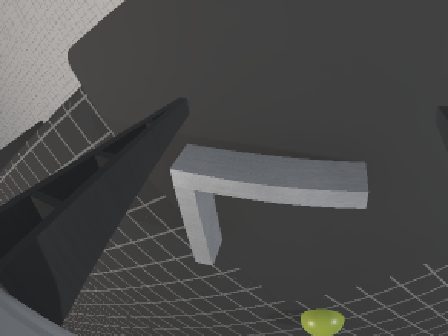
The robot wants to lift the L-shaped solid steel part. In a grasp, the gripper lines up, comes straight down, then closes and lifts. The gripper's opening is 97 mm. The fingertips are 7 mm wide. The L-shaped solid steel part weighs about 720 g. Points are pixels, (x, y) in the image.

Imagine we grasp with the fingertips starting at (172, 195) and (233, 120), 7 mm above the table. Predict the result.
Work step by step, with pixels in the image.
Way in: clear.
The fingers overlap it by 23 mm from their tips.
They meet a corner or a slope.
That's too steep for friction to hold.
Answer: It slips out as the fingers close.
